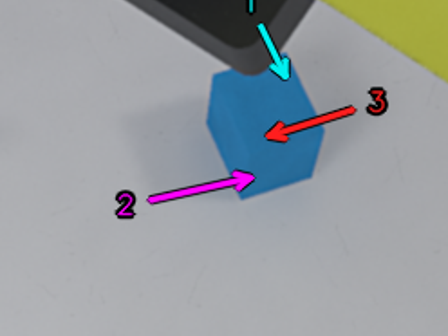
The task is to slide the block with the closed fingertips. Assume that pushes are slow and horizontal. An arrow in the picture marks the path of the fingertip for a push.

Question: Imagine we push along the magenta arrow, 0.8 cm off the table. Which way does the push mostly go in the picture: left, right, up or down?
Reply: right

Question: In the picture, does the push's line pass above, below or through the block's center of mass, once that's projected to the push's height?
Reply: Below it

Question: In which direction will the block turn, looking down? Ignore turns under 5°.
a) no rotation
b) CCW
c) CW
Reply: b
